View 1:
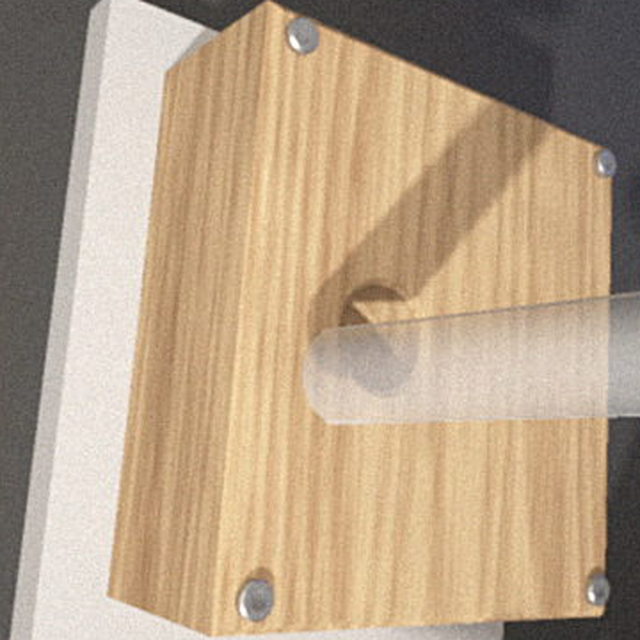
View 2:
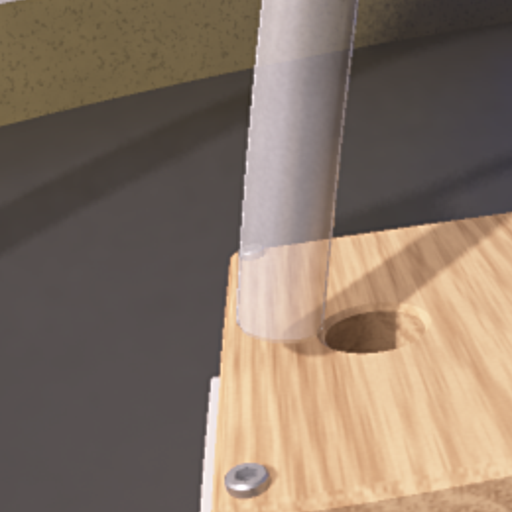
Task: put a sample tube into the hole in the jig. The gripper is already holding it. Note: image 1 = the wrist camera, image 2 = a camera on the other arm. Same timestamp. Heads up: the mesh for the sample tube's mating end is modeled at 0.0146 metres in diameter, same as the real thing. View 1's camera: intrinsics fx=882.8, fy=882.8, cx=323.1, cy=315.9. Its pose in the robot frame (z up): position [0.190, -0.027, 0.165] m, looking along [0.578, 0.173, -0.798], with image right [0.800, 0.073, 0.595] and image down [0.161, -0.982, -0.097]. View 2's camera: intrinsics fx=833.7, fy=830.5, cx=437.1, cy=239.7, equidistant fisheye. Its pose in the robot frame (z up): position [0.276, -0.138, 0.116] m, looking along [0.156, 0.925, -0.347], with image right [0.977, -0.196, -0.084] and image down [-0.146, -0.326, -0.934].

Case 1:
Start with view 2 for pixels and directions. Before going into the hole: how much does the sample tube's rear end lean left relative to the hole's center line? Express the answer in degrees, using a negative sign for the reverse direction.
-13
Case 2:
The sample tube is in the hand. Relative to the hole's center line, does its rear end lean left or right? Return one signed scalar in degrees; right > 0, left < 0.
+13
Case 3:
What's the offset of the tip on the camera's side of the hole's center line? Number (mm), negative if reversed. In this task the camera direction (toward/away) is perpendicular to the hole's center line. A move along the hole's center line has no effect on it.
+9.3
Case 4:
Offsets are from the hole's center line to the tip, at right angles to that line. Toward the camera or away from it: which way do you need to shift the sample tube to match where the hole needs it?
Away
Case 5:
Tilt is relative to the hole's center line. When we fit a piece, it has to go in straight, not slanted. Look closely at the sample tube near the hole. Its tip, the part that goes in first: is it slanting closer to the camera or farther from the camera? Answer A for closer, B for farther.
A
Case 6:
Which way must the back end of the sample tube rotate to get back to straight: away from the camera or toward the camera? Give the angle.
Toward the camera, 3°
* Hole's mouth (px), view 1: (385, 337)
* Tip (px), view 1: (330, 376)
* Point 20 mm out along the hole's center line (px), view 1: (470, 327)
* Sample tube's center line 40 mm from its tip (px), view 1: (578, 358)
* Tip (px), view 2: (279, 327)
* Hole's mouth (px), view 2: (373, 326)
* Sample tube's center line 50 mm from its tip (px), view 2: (308, 21)
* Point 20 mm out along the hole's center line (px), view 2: (360, 221)
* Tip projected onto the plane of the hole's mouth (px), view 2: (286, 363)
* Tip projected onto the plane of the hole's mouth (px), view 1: (304, 378)
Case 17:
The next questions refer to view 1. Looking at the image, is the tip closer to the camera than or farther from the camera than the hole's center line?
Closer
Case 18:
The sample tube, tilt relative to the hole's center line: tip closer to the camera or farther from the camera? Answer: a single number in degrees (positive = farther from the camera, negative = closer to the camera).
-13
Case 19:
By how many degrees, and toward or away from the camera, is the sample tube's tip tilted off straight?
13 degrees, toward the camera.
